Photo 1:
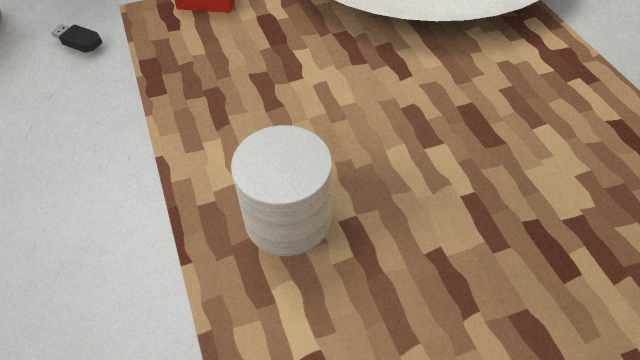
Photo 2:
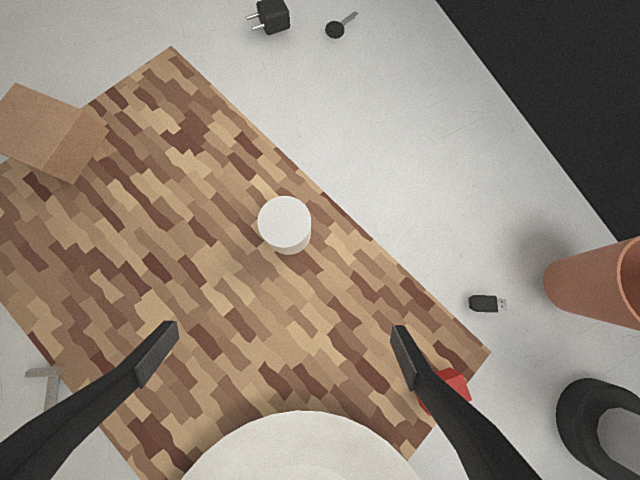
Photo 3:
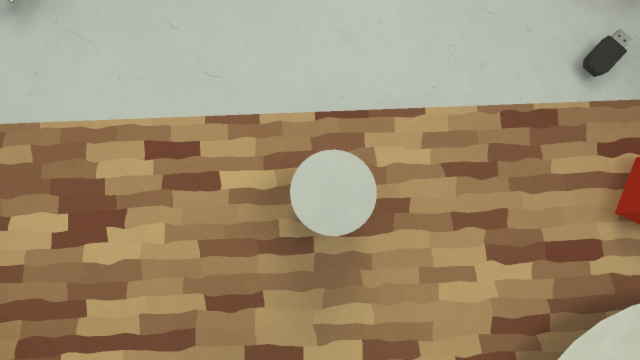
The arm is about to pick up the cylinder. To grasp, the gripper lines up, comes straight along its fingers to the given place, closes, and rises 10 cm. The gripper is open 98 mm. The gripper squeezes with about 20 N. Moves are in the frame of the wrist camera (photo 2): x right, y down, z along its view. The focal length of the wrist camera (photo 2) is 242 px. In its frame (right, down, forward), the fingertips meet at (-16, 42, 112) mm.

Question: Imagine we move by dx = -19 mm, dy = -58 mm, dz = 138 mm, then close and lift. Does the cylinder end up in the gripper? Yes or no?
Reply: Yes

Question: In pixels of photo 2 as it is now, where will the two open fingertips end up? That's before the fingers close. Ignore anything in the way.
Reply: (239, 223) and (334, 226)

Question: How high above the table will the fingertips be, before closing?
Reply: 36 mm

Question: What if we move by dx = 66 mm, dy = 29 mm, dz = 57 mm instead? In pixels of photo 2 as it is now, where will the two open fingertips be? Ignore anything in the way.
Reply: (321, 340) and (459, 342)

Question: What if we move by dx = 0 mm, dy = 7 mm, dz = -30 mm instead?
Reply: (125, 384) and (416, 387)

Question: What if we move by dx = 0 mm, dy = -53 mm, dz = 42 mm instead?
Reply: (217, 220) and (371, 226)

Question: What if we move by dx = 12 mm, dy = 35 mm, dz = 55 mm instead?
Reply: (243, 350) and (385, 352)

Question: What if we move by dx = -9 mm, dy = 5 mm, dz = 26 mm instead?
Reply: (189, 320) and (361, 324)

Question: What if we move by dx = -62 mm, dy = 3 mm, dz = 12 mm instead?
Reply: (69, 326) and (264, 330)

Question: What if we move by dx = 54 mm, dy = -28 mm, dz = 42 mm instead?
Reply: (303, 260) and (455, 264)

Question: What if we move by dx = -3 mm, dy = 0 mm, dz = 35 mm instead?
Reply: (207, 307) and (368, 311)
